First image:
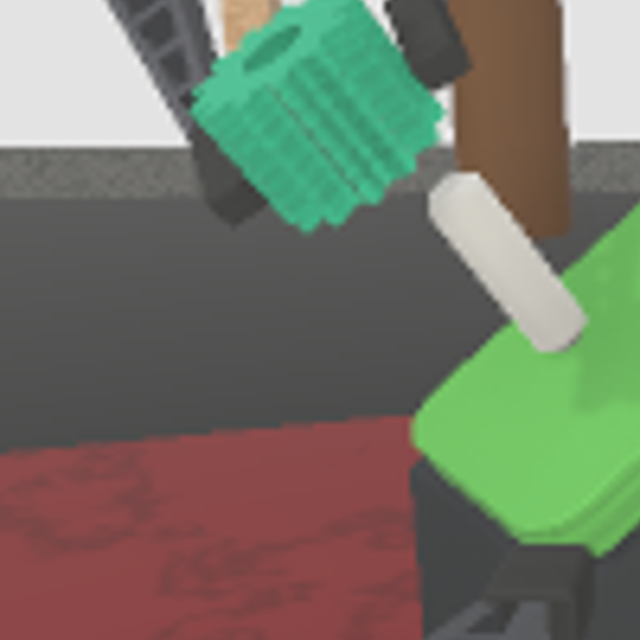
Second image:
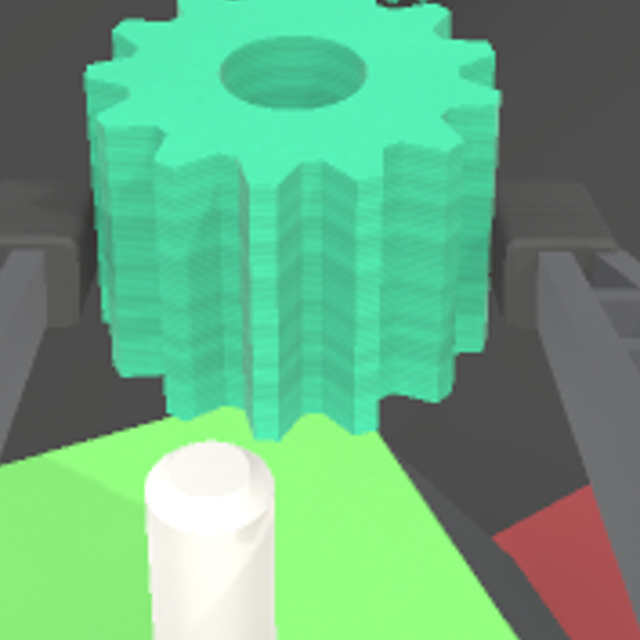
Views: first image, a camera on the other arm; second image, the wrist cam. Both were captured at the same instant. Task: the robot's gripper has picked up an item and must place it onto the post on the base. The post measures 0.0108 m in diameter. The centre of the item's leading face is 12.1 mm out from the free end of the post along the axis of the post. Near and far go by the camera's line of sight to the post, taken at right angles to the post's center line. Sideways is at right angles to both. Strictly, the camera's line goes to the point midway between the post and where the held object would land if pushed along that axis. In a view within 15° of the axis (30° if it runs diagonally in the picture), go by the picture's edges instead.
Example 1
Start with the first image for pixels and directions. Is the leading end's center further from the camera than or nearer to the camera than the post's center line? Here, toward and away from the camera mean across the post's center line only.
nearer
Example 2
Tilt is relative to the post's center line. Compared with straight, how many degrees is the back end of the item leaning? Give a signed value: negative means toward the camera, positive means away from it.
-2.2°
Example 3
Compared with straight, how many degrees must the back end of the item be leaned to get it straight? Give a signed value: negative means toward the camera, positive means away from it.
+2.2°
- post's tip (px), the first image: [446, 185]
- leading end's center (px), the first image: [366, 164]
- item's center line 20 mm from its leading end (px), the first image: [284, 64]
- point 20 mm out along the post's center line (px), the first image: [371, 88]
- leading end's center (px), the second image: [295, 314]
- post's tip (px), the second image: [209, 469]
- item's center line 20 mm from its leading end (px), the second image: [293, 106]
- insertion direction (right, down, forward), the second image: [0.00, 0.82, 0.57]
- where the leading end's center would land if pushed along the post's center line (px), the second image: [295, 424]
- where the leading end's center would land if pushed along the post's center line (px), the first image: [412, 221]
